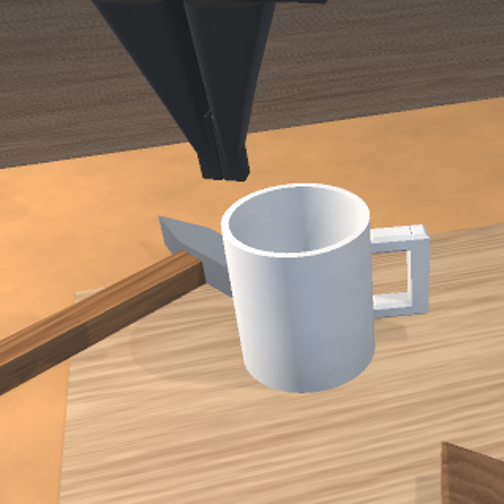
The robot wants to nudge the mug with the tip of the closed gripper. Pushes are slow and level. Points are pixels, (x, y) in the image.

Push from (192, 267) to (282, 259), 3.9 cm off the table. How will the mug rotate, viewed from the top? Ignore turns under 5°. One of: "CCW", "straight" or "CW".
CW

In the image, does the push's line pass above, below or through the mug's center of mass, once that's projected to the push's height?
Above it

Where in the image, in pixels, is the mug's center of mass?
(316, 294)
